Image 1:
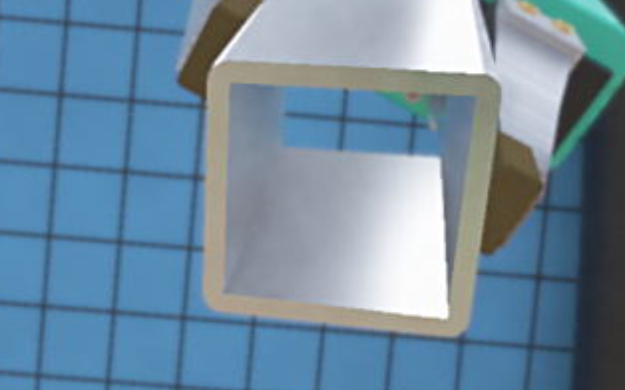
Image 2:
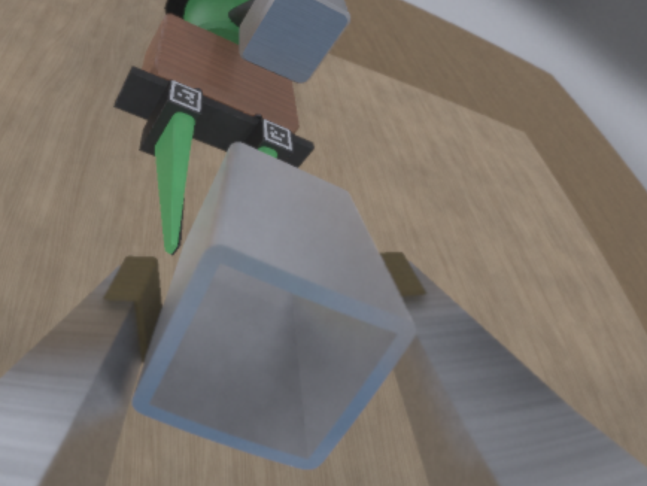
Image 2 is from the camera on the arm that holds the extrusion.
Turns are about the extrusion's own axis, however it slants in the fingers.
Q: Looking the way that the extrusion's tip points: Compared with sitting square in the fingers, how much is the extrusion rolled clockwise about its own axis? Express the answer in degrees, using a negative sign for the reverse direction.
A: 26

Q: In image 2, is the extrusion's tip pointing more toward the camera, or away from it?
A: away

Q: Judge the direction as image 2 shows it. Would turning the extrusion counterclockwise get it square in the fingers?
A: yes

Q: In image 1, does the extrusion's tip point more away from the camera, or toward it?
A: toward

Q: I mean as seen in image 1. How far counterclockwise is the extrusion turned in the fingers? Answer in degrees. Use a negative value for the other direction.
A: 26
